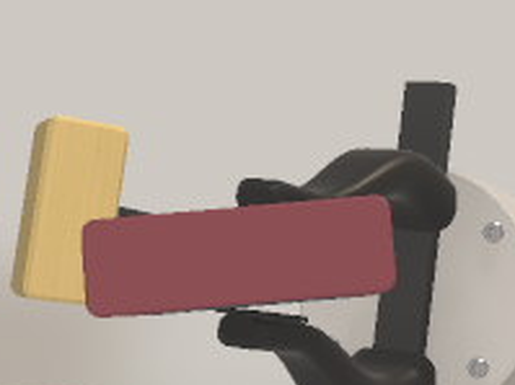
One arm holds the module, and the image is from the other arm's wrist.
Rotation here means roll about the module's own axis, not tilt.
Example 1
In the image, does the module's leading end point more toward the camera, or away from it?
Toward
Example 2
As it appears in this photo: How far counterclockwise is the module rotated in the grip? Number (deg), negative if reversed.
+12
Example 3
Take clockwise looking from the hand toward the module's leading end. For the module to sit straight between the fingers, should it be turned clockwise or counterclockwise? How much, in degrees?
Counterclockwise, 12°
